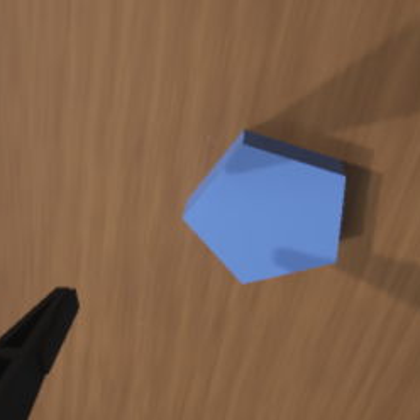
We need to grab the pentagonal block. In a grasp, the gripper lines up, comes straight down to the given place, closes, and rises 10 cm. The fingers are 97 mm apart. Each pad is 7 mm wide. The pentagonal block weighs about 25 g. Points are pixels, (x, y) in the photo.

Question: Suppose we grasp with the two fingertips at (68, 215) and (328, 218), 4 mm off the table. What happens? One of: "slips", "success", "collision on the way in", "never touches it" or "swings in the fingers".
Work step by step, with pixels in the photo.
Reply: Way in: a finger hits the pentagonal block at (331, 237).
Answer: collision on the way in
